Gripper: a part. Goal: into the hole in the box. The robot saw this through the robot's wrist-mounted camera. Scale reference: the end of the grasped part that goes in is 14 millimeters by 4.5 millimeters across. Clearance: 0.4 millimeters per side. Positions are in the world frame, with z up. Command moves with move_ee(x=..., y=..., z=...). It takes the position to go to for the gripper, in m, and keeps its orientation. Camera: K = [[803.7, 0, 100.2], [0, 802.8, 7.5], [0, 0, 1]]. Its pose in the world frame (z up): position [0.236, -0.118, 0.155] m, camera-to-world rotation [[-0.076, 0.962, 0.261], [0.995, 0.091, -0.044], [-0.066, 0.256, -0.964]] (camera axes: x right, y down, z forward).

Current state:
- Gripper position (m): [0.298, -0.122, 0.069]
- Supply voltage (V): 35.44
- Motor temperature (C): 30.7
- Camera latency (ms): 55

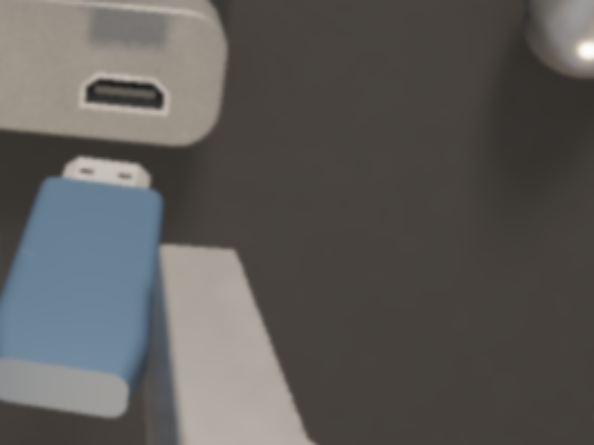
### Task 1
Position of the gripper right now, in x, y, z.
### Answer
[0.298, -0.122, 0.069]

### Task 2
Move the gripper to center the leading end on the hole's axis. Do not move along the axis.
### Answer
move_ee(x=0.291, y=-0.120, z=0.069)
